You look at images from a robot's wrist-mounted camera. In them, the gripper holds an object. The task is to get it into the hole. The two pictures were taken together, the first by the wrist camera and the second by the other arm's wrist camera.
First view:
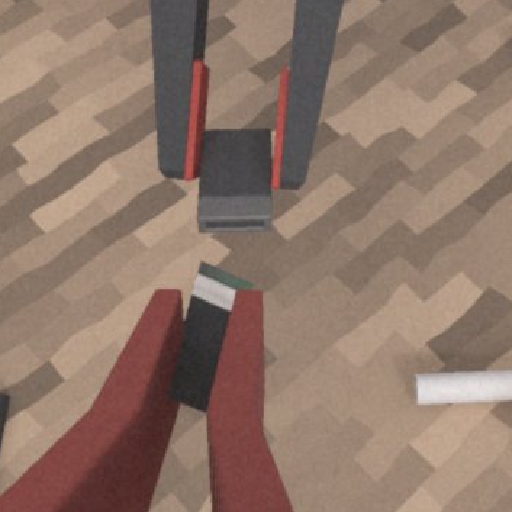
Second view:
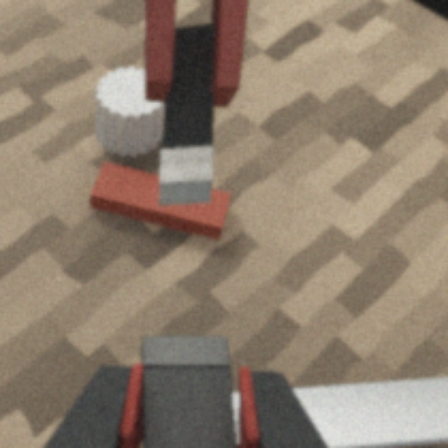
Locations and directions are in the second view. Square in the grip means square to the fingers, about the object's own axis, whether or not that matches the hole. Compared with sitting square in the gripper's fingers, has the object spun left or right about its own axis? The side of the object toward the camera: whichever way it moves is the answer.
left
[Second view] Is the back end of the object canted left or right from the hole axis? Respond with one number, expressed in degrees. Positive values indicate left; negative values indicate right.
-6
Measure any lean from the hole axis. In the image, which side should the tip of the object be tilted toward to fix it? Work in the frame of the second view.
Right
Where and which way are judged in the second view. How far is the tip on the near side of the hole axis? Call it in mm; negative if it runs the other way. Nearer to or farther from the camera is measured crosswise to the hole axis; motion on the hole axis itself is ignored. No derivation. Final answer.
11
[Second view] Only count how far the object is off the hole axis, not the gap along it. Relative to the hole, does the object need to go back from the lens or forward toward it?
Back from the lens, 11 mm.
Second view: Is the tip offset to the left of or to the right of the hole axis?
right
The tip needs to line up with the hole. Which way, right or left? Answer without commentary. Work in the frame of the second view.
left
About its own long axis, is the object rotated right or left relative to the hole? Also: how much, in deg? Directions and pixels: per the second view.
28° left
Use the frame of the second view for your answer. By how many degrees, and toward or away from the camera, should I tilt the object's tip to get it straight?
21 degrees, toward the camera.
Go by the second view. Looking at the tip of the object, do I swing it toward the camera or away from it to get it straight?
Toward
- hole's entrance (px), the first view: (234, 225)
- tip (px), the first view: (226, 273)
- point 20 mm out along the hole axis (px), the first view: (231, 313)
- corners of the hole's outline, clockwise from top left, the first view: (205, 223), (263, 221), (263, 228), (206, 229)
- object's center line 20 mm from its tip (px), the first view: (210, 346)
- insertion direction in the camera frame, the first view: [-0.06, -0.78, 0.63]
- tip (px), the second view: (184, 204)
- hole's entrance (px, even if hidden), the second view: (183, 342)
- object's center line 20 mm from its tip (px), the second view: (189, 95)
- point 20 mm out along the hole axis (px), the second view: (178, 237)
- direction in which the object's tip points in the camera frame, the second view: [-0.05, 0.90, -0.44]
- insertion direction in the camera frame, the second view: [0.04, 0.68, -0.73]
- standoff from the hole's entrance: 19 mm
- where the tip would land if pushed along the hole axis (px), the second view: (190, 307)
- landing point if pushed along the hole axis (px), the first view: (229, 187)
